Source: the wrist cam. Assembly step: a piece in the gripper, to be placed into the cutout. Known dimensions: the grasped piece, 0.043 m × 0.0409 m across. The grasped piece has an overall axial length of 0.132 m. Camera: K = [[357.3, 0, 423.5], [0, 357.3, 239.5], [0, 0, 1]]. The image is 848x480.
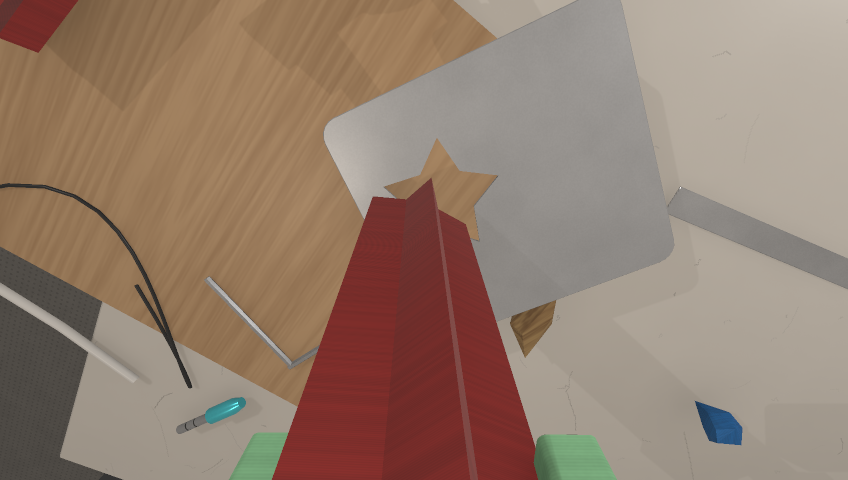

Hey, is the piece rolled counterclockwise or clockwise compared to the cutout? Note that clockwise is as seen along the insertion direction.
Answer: clockwise
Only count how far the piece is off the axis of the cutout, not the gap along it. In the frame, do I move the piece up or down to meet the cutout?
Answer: up
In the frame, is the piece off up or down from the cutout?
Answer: down
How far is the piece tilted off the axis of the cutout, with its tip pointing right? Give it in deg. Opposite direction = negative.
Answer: -1
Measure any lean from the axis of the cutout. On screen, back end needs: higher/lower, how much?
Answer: Higher, 6°
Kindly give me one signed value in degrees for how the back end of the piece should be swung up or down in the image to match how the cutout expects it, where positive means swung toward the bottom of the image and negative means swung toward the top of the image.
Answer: -6°
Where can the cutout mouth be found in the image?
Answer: (442, 199)
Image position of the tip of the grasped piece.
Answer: (415, 224)
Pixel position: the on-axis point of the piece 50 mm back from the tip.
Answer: (414, 284)
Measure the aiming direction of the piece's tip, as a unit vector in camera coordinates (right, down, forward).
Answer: [-0.02, -0.43, 0.90]
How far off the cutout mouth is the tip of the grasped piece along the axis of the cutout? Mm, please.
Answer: Can't tell exactly when looking along the axis: roughly 0 to 17 mm. A side view would help.
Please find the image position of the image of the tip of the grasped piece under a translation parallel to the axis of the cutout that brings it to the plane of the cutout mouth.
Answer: (416, 218)
